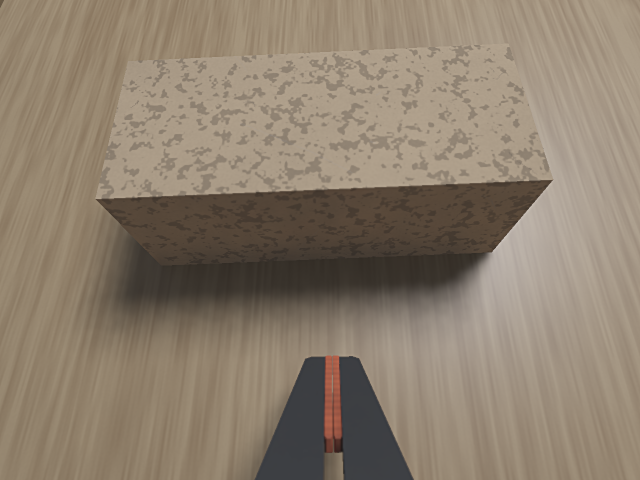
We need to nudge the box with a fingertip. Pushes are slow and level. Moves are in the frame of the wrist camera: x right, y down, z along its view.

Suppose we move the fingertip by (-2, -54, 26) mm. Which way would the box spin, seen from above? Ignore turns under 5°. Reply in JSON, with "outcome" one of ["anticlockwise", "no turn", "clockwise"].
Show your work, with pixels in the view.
The push goes from (332, 362) to (323, 183).
In the view, it goes mostly up.
The center of mass is at (321, 163). Projected to the push's height, it's at (322, 176).
The push's line passes through the center of mass.
Pushing up, through the center of mass, slides it with almost no turn.
Answer: {"outcome": "no turn"}

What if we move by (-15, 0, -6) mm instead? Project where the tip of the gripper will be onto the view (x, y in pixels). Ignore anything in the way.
(275, 368)
